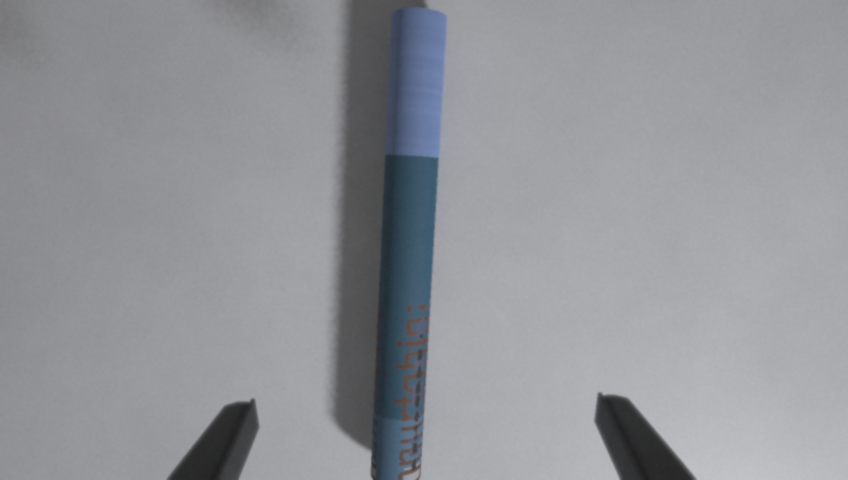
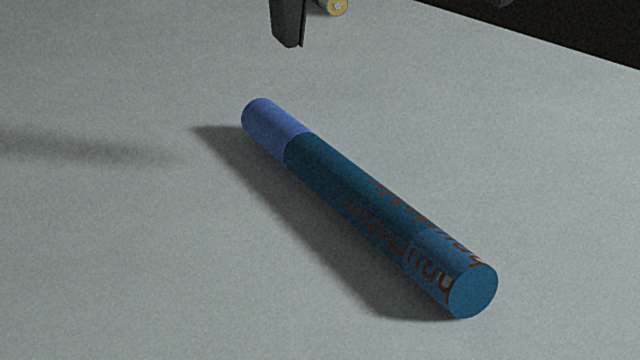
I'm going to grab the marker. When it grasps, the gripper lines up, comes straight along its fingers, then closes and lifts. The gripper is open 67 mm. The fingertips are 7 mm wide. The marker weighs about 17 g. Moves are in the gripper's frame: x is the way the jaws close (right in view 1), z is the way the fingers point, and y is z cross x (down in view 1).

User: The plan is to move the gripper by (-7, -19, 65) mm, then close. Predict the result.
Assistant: It's held firmly, and lifts cleanly.

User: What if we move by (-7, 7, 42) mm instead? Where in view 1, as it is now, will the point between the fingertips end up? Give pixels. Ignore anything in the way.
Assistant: (399, 327)

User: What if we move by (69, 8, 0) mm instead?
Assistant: (767, 436)
